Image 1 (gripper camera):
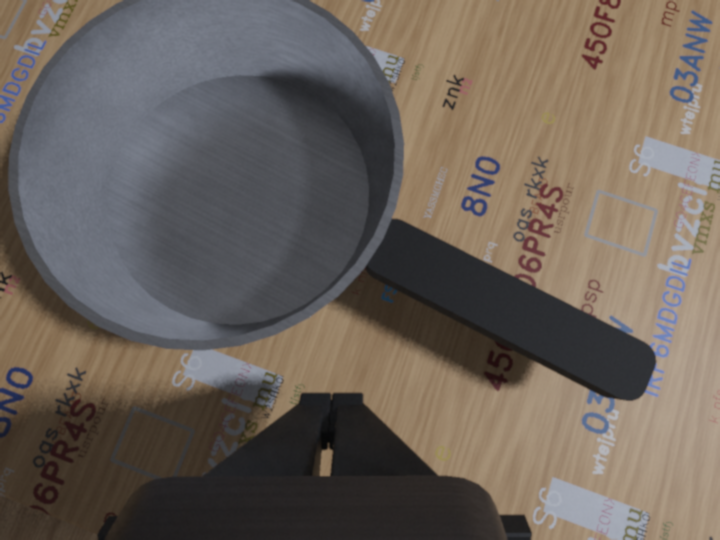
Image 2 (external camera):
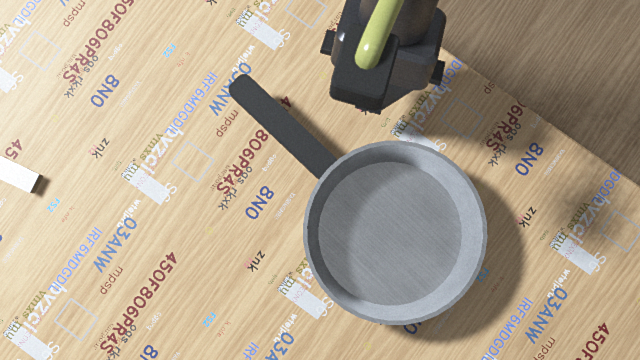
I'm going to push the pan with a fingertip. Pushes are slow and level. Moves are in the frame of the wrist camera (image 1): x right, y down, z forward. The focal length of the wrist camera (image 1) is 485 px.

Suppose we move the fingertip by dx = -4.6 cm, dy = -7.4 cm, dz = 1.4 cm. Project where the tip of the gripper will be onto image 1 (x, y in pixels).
(211, 194)

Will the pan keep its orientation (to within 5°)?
No.
